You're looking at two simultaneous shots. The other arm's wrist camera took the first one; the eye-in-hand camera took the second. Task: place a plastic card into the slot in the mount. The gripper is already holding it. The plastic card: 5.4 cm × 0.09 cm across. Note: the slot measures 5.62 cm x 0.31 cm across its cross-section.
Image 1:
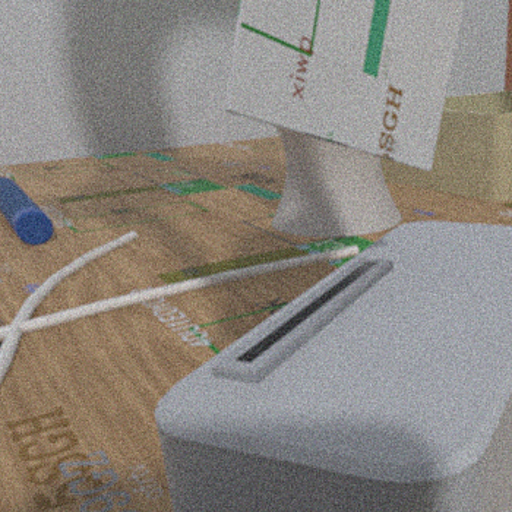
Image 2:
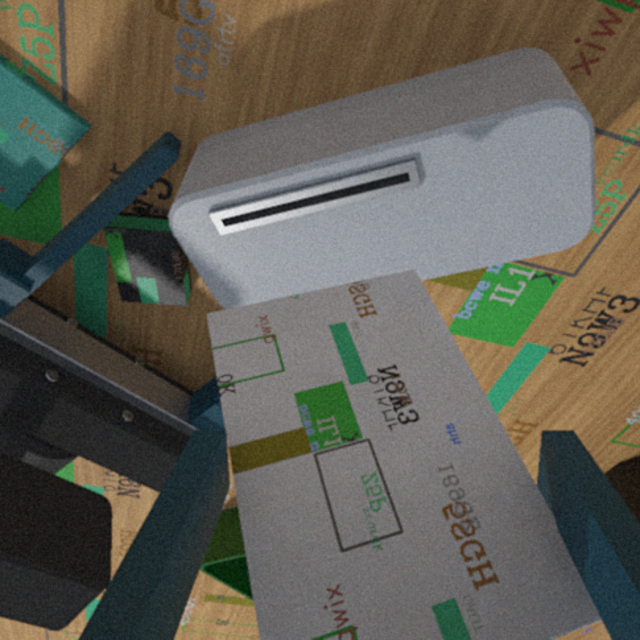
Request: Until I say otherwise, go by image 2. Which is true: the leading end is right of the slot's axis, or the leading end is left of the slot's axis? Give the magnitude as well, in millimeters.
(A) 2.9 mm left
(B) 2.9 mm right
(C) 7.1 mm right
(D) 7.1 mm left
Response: B

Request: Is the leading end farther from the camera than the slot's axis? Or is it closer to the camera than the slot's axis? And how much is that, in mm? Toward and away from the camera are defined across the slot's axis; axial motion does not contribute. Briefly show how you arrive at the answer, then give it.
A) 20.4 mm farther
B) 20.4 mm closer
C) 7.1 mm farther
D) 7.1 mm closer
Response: Image 2: leading end at [314, 291], slot at [312, 200]
Image 1: leading end at [346, 146], slot at [319, 302]
Let g be the gap along the axis, d the offset away from image 2's camera, and s the offset to the right in image 2
s ≈ 2.9 mm
In image 2 it looks 22.5 mm out along the axis: 0.56 g + 0.83 d - 0.01 s = 22.5
In image 1 it looks 26.7 mm out along the axis: 0.94 g - 0.27 d + 0.22 s = 26.7
Solving: g = 29.8 mm, d = 7.1 mm
So: C

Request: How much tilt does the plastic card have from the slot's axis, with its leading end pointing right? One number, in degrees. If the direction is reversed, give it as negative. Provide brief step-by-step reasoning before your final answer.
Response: Leading end at [314, 291]
50 mm back along its center line: [378, 465]
If it were straight, that would be at [298, 472]
The difference has a component of 79.0 px right
At about 5.23 px/mm, that's 79.0 / 5.23 = 15.1 mm
Its rear end leans asin(15.1 / 50) = 18° that way, so its leading end points left
So: -18

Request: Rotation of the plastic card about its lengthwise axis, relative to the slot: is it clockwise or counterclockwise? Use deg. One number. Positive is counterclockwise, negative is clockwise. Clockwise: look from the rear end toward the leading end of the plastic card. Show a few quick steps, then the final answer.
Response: Across its leading end, its midline runs from [212, 313] to [409, 270]
Matched to the slot, that would run from [221, 331] to [407, 250]
So it's rolled about 16° clockwise
So: -16
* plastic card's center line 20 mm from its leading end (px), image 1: [367, 24]
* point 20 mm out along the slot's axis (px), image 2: [307, 244]
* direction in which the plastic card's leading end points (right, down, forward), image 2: [-0.30, -0.66, 0.68]
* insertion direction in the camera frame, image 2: [0.00, -0.67, 0.74]
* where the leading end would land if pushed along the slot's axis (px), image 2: [320, 221]
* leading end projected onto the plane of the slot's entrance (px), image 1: [354, 307]

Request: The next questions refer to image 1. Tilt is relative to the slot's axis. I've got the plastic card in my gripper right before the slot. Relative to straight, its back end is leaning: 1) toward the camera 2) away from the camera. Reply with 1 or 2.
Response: 2
